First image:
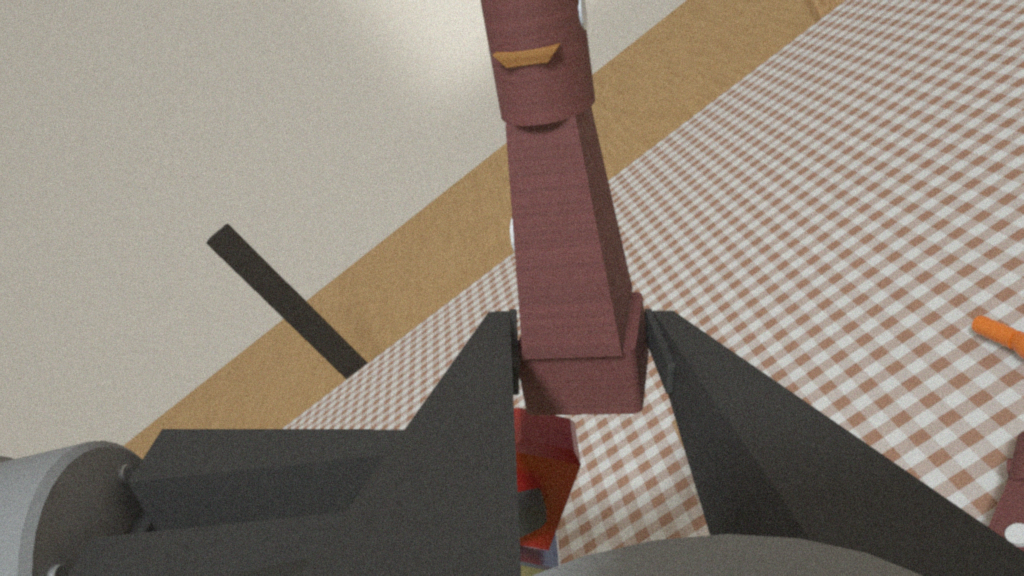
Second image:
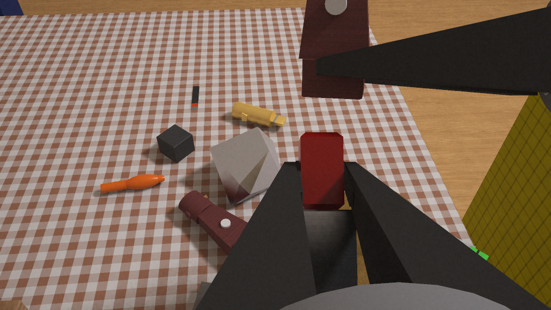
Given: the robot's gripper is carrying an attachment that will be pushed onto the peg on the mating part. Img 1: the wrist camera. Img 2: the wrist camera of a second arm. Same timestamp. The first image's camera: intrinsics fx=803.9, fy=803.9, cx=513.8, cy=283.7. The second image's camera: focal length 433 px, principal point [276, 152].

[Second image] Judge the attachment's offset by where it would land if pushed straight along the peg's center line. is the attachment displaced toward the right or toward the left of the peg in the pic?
toward the right
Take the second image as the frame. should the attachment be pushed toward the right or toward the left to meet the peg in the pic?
toward the left
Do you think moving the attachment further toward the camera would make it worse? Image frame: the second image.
No
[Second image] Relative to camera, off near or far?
Far
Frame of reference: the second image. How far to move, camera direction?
5 mm toward the camera.
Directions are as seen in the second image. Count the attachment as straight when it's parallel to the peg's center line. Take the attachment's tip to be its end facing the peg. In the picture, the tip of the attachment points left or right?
left
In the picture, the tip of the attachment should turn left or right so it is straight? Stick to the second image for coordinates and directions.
right
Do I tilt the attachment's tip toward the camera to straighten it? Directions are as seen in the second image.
Yes.
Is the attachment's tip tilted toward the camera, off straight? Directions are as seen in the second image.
No.
